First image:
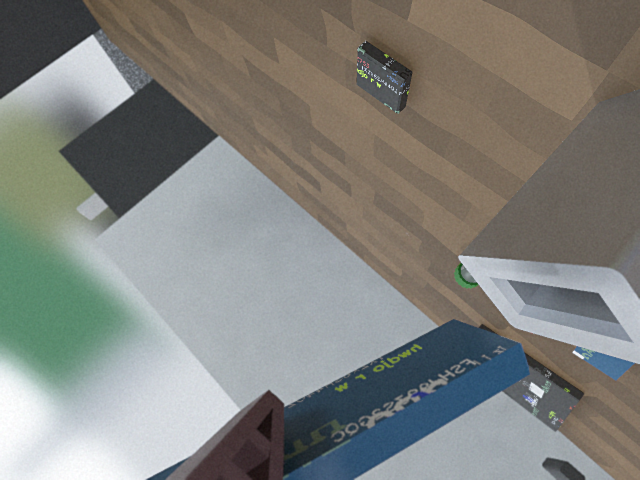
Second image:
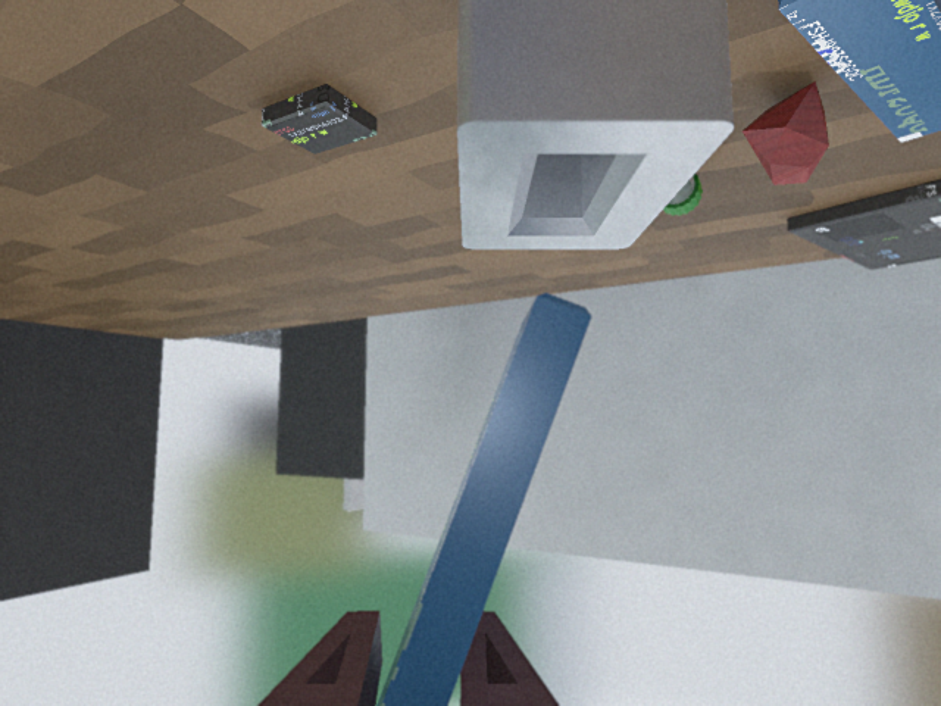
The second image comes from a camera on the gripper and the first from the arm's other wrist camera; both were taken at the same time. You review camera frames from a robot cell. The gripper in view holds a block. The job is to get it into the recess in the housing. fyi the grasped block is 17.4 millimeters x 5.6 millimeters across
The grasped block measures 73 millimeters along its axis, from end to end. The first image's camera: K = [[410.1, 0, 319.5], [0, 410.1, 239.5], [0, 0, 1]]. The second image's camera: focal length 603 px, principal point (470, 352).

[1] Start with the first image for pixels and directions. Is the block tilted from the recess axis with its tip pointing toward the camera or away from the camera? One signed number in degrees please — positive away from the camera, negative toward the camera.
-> 13
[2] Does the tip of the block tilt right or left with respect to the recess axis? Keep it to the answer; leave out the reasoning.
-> right
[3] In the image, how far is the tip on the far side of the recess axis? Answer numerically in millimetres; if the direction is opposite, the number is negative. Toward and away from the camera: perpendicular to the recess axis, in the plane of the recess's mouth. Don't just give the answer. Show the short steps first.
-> The first image: tip at (491, 341), recess at (551, 305)
The second image: tip at (555, 313), recess at (564, 202)
Let g be the gap along the axis, d the offset away from the first image's camera, and s the offset to the right in the first image
s ≈ -3.8 mm
In the first image it looks 11.2 mm out along the axis: 0.9 g + 0.43 d + 0.01 s = 11.2
In the second image it looks -1.3 mm across the axis (right is positive): 0.52 d + 0.85 s = -1.3
Solving: g = 10.7 mm, d = 3.7 mm
So: 3.7
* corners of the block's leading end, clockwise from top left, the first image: (460, 321), (521, 343), (528, 366), (466, 340)
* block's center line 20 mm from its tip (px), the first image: (396, 394)
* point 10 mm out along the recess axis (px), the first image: (517, 348)
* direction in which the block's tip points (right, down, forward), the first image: [0.89, -0.37, 0.25]
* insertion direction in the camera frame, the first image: [0.70, -0.68, 0.21]
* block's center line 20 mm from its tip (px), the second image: (490, 485)
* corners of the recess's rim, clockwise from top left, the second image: (540, 162), (623, 162), (582, 231), (521, 231)
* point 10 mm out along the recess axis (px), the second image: (566, 296)
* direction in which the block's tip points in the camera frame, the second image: [0.36, -0.93, 0.09]
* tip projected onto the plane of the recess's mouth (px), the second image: (553, 219)
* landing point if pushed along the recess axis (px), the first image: (526, 298)
